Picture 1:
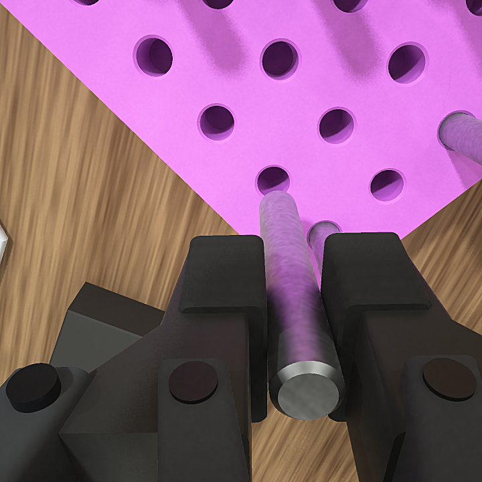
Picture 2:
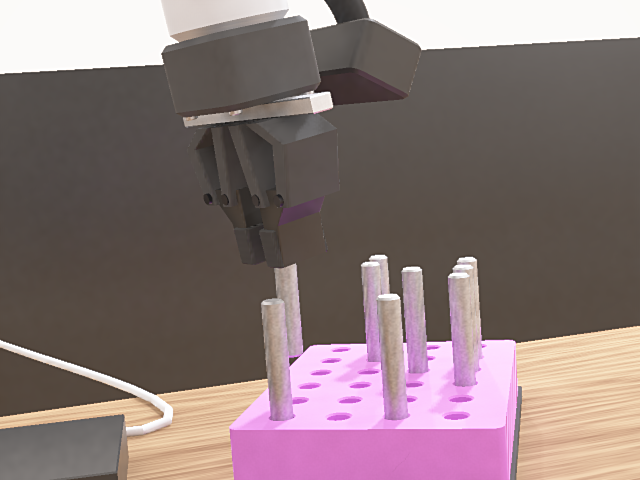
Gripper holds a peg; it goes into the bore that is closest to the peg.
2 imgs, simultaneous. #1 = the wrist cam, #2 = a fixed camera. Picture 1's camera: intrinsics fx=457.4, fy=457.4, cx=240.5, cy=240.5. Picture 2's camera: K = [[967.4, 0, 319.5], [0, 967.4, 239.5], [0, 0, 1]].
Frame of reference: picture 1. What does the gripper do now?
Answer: It's lined up and straight, so push it straight in.
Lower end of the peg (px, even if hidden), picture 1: (277, 206)
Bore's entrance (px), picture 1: (273, 183)
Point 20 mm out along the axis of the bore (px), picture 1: (277, 208)
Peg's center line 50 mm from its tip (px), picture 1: (297, 332)
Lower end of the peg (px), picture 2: (292, 355)
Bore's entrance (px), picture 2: (296, 400)
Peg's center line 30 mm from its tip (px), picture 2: (286, 281)
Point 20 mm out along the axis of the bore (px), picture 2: (292, 352)
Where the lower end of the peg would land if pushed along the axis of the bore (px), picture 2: (296, 400)
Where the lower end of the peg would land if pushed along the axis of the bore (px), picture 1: (273, 183)
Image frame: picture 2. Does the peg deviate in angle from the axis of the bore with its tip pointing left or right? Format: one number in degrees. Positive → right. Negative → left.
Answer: 0
